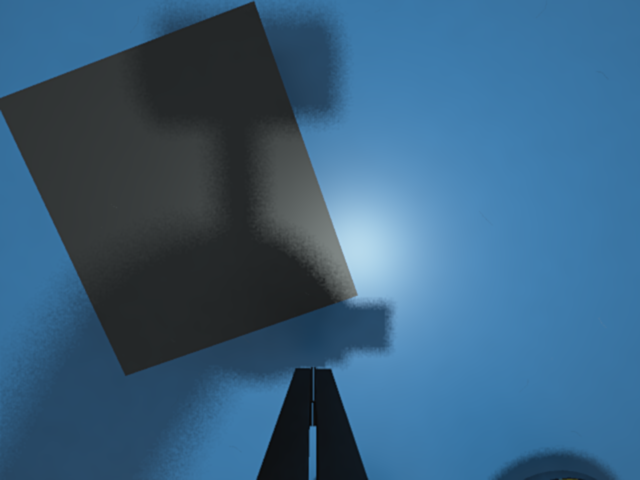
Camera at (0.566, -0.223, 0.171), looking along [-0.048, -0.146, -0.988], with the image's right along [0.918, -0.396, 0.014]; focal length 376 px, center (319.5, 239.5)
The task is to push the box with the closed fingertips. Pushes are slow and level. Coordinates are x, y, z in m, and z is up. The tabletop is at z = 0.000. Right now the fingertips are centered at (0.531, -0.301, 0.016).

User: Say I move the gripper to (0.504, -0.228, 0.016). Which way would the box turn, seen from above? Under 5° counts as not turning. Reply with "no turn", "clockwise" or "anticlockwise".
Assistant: clockwise

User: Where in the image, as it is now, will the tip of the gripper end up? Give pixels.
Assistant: (183, 252)
